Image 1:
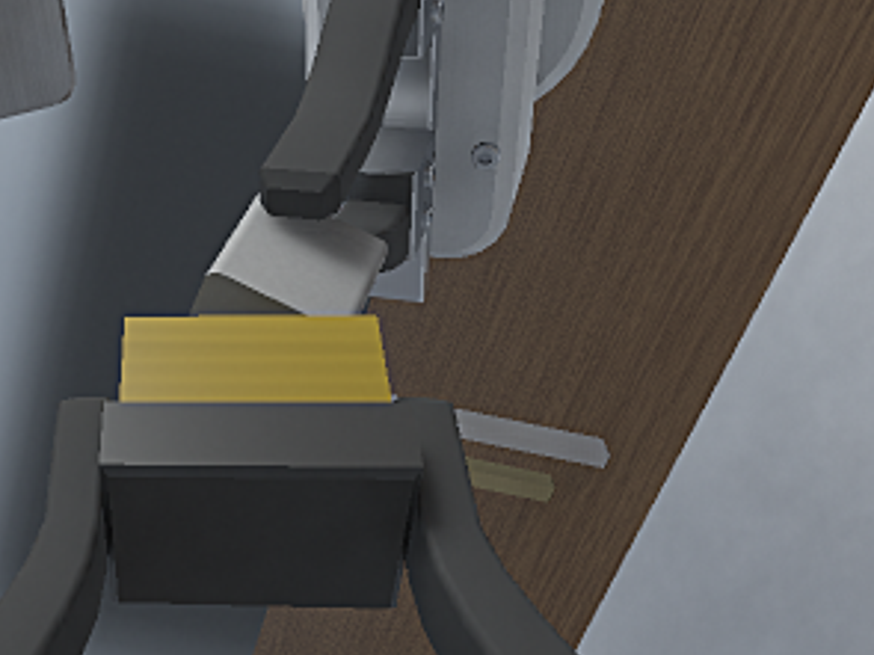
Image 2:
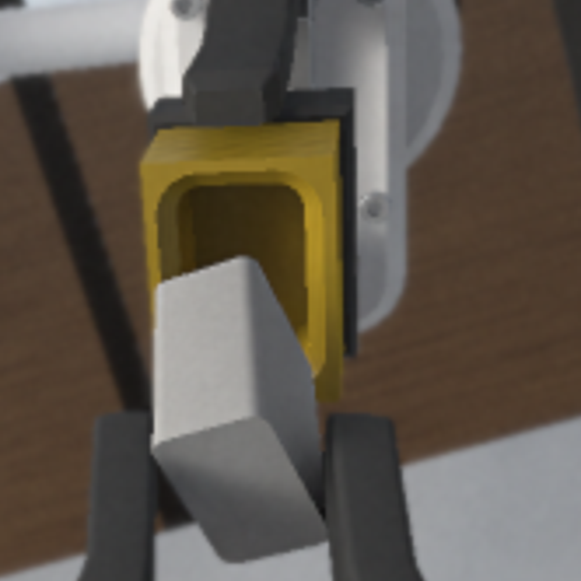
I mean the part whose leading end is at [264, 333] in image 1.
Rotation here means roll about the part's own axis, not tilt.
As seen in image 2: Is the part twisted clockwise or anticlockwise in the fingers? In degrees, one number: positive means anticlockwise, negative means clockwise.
23
